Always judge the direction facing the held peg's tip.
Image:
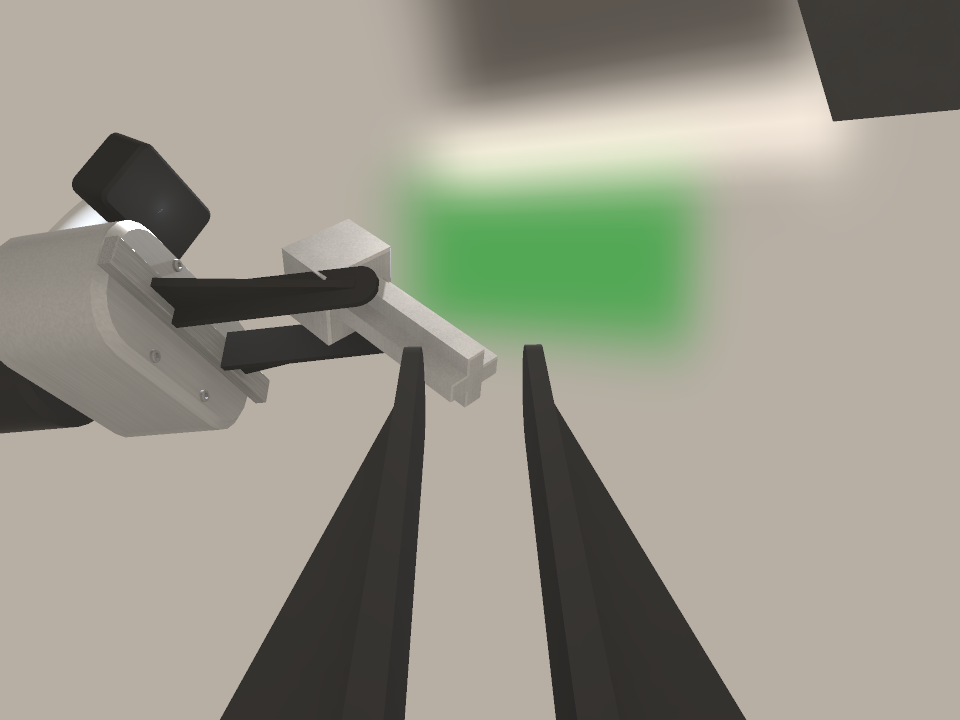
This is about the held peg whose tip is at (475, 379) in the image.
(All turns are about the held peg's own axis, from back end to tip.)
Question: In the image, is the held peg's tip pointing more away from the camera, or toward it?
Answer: Toward
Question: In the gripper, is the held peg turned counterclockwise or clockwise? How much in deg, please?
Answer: Clockwise, 26°
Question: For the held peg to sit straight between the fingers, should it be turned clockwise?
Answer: No
